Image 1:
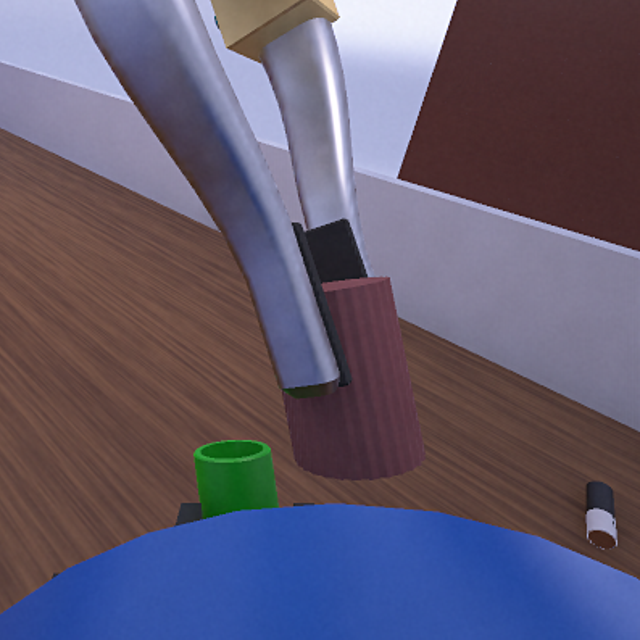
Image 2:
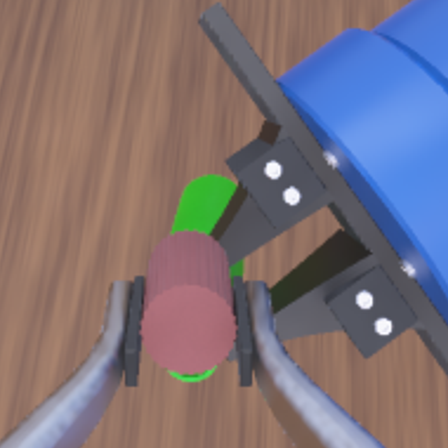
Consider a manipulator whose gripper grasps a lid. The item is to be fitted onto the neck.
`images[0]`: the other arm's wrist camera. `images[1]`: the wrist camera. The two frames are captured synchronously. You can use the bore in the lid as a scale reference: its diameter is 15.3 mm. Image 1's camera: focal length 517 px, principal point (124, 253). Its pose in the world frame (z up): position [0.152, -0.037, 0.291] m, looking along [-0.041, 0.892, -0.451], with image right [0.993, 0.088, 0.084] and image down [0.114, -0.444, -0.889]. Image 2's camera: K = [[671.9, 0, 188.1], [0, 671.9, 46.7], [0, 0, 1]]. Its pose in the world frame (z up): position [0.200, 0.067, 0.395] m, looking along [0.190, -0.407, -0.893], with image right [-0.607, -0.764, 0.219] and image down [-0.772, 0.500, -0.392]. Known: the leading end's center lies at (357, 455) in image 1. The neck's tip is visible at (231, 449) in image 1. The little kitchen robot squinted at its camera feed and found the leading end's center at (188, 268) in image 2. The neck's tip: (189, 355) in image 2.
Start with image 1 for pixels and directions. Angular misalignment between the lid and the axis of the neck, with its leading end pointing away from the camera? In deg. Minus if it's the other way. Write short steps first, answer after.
Leading end at (357, 455)
20 mm back along its center line: (333, 333)
If it were straight, that would be at (337, 331)
The difference has a component of 1.4 px nearer to the camera
At about 0.84 px/mm, that's 1.4 / 0.84 = 1.7 mm
Its tail end leans asin(1.7 / 20) = 5° that way, so its leading end points further from the camera
So: 5
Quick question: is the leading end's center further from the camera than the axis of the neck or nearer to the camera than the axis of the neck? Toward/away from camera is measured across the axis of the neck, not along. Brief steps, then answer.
Image 1: leading end at (357, 455), neck at (231, 449)
Image 2: leading end at (188, 268), neck at (189, 355)
Let g be the gap along the axis, d the offset away from image 1's camera, and s the offset to the right in image 1
s ≈ 21.1 mm
In image 1 it looks -2.2 mm out along the axis: 0.97 g + 0.25 d - 0.03 s = -2.2
In image 2 it looks -3.5 mm across the axis (right is positive): -0.82 d - 0.57 s = -3.5
Solving: g = 1.1 mm, d = -10.4 mm
So: Nearer
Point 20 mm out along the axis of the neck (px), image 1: (217, 344)
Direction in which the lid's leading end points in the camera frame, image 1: [0.17, 0.98, -0.05]
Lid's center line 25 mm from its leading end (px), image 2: (188, 322)
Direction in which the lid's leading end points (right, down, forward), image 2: [0.00, -0.13, 0.99]
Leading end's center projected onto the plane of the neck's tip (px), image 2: (188, 266)
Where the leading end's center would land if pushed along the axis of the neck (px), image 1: (358, 461)
